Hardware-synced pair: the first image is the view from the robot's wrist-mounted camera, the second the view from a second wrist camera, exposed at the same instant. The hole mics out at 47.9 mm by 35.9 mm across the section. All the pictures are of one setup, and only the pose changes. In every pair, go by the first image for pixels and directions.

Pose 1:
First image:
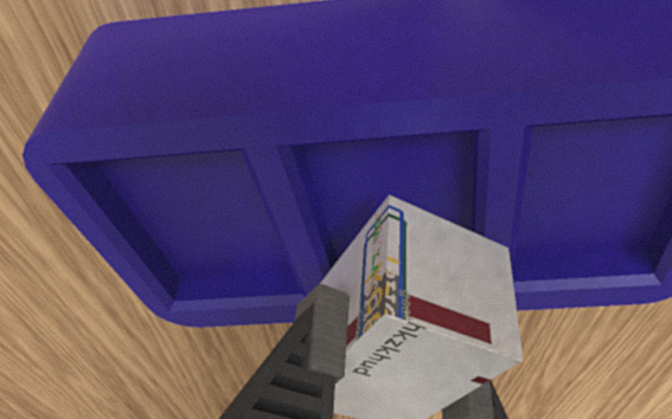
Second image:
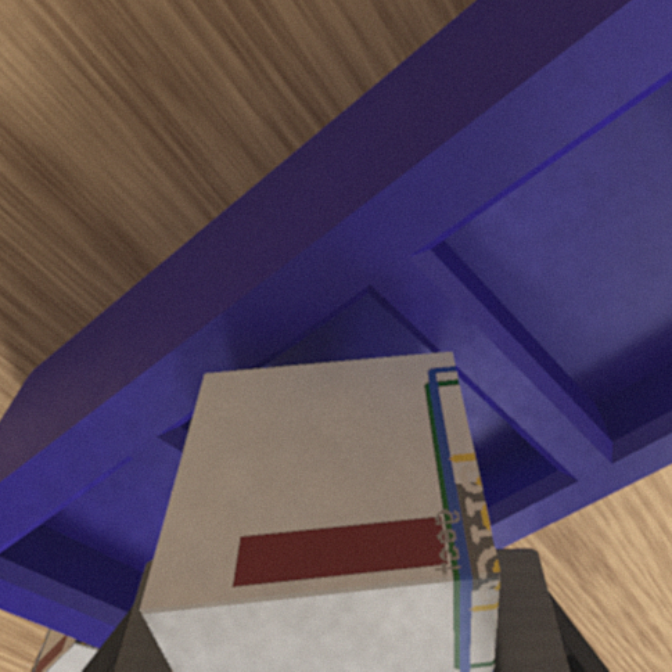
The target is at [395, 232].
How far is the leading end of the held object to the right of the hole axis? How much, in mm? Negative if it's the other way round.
1
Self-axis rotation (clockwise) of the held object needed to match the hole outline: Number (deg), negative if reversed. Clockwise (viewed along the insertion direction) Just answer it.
-36.1
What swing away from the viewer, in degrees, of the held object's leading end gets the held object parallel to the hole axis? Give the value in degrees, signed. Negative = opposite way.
-0.2
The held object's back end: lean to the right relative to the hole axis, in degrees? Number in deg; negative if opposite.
-0.8
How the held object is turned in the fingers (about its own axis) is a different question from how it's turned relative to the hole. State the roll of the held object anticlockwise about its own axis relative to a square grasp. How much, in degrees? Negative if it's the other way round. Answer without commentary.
6.0
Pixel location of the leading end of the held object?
[400, 275]
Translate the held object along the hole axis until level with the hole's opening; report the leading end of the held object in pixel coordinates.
[400, 254]
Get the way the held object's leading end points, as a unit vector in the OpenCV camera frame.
[0.01, -0.84, 0.55]
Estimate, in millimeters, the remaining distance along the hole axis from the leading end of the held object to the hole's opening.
7 mm

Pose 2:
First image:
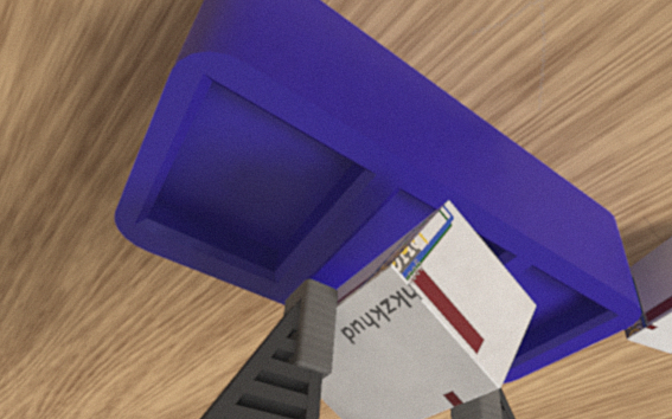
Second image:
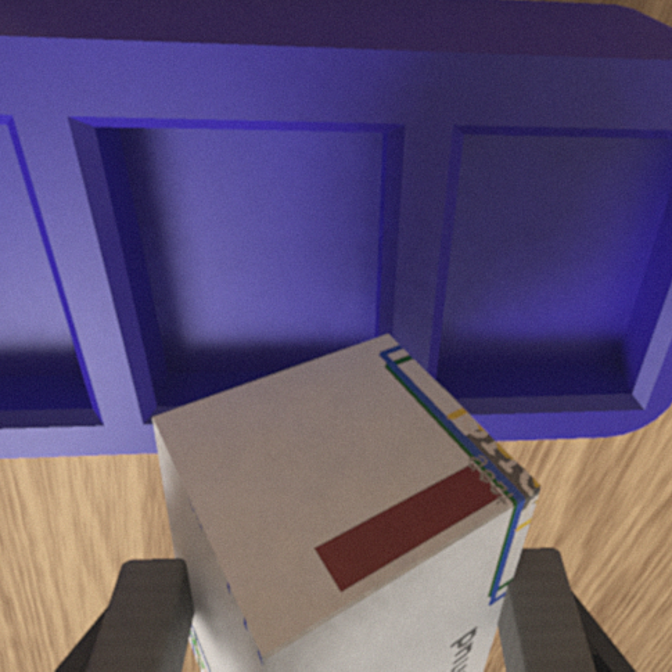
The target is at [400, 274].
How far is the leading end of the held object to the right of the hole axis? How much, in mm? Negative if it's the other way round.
7
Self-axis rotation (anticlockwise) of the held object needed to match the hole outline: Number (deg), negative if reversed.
2.7
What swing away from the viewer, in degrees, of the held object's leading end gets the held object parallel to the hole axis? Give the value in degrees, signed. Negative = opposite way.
-19.1
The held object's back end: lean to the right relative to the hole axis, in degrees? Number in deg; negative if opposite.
-23.1
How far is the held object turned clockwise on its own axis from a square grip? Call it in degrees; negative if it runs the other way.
2.7
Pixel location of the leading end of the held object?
[428, 295]
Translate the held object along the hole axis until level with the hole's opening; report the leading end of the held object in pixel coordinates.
[427, 234]
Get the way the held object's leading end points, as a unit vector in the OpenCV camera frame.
[0.42, -0.55, 0.72]
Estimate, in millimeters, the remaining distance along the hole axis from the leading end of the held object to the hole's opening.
19 mm

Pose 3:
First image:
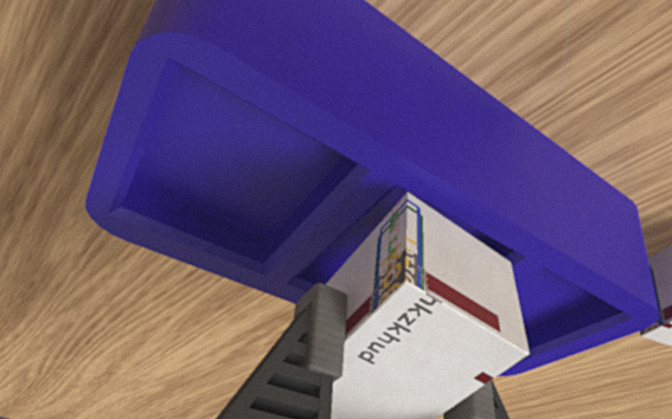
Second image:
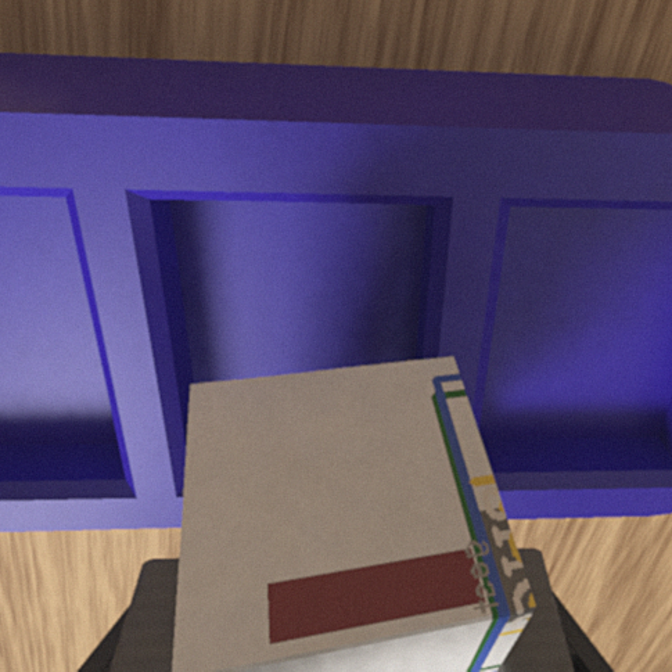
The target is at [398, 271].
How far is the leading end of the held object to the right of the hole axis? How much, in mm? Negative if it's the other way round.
1
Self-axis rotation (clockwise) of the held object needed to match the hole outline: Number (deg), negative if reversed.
0.0
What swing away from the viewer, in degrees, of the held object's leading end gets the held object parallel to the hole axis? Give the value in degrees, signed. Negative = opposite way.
-16.9
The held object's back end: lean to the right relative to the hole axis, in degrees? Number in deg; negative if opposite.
1.4
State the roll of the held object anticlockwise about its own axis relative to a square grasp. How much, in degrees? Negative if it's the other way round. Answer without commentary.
-1.1
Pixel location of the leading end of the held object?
[403, 285]
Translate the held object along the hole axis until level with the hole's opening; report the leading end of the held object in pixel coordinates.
[405, 249]
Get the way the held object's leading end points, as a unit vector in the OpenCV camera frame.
[0.02, -0.71, 0.71]
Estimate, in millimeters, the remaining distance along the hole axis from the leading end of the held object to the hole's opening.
10 mm

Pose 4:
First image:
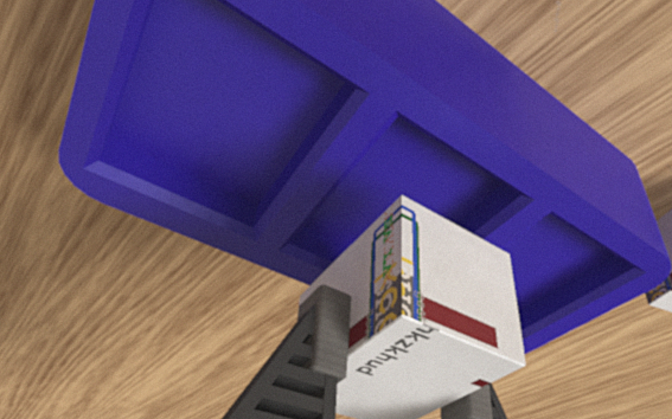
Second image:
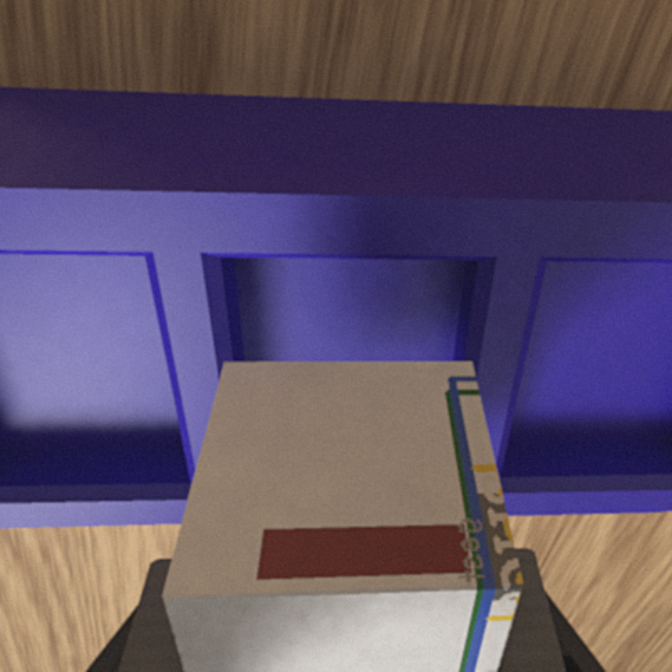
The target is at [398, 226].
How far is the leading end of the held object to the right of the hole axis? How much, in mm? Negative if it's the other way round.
0
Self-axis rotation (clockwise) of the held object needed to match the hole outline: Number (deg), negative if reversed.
0.0
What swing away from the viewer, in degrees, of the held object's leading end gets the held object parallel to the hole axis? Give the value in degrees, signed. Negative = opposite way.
0.0
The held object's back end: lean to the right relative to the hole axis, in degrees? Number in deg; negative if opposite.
0.0
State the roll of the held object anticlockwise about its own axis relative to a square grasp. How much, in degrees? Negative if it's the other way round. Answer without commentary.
0.0
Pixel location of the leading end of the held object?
[398, 275]
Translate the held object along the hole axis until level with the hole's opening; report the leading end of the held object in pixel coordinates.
[398, 226]
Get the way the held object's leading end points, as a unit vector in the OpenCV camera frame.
[0.00, -0.84, 0.54]
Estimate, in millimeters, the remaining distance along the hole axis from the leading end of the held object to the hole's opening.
15 mm

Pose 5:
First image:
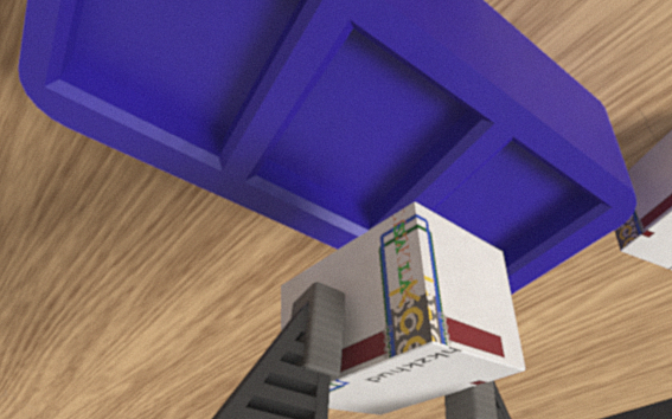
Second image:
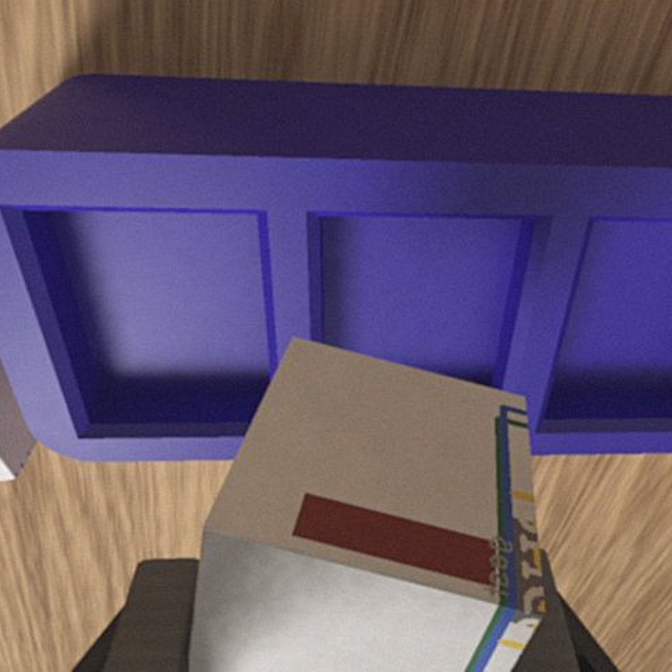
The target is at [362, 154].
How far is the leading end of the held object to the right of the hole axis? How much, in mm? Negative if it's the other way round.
7
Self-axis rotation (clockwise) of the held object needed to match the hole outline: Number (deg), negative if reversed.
-9.8
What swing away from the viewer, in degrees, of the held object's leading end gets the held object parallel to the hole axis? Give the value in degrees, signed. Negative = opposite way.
9.7
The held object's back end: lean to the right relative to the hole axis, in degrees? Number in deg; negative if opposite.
6.2
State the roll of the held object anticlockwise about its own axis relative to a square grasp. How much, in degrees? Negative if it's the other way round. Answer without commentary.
-10.3
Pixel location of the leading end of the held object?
[389, 268]
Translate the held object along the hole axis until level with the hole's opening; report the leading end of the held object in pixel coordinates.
[390, 173]
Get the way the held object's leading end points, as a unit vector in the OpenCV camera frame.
[-0.10, -0.92, 0.38]
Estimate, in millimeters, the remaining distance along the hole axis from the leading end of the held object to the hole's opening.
31 mm

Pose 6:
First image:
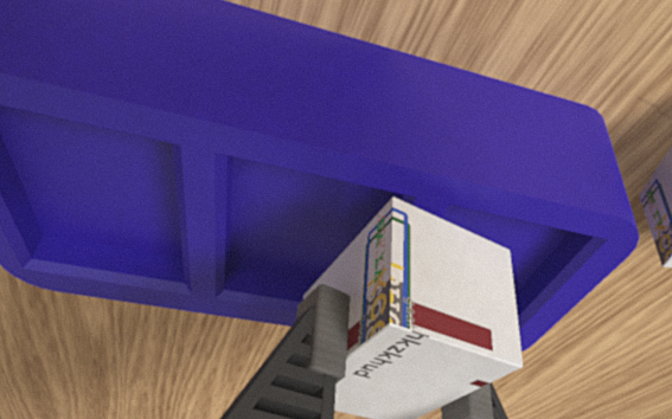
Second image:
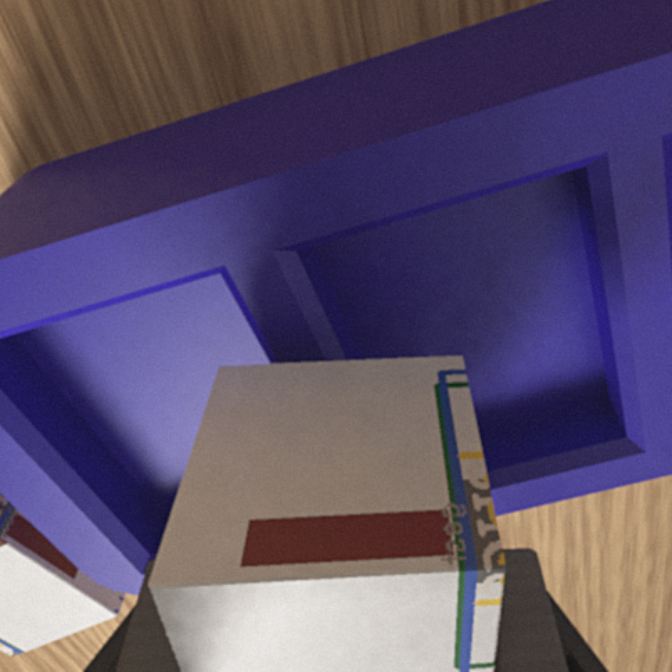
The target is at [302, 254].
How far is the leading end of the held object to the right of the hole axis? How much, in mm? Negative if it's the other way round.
23
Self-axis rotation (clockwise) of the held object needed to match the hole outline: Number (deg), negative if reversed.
-16.1
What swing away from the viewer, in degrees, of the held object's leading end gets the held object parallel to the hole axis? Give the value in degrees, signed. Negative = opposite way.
1.5
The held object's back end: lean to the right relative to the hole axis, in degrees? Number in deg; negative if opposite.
-0.3
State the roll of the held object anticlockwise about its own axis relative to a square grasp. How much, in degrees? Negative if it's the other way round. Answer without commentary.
3.9
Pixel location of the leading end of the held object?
[399, 273]
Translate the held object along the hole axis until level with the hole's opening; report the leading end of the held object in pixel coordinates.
[399, 252]
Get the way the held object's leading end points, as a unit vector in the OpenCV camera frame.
[0.01, -0.87, 0.50]
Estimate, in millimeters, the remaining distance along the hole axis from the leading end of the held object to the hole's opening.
6 mm
